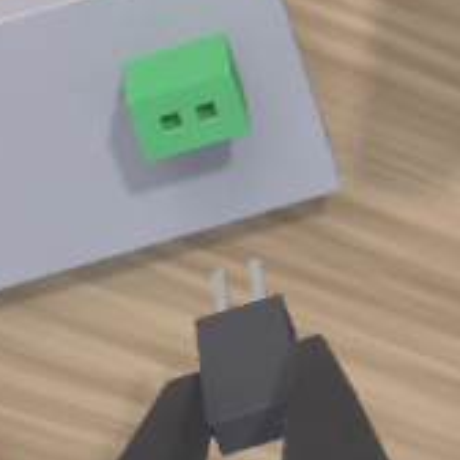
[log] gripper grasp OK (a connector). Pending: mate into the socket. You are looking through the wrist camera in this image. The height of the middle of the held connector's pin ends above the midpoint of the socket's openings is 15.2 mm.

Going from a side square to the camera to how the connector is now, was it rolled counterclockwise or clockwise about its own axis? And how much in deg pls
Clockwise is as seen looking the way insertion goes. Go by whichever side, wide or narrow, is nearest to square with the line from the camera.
counterclockwise, 11 degrees
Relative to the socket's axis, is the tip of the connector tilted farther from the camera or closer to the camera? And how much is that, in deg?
closer, 5 degrees
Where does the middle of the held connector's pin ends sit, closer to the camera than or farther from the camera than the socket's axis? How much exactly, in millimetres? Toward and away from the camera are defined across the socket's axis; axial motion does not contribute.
farther, 7.3 mm
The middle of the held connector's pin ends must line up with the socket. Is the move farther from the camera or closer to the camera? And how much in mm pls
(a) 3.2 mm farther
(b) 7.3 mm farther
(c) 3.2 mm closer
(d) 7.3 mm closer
d
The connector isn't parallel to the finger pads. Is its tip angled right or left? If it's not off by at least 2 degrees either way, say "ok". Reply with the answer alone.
ok
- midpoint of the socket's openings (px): (189,118)
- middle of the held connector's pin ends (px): (237,269)
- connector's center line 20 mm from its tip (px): (259,425)
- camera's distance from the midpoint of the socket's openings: 19.4 cm
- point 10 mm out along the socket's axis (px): (195,175)
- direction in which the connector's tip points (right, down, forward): [-0.13, -0.56, 0.82]
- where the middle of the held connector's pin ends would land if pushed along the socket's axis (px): (224,177)
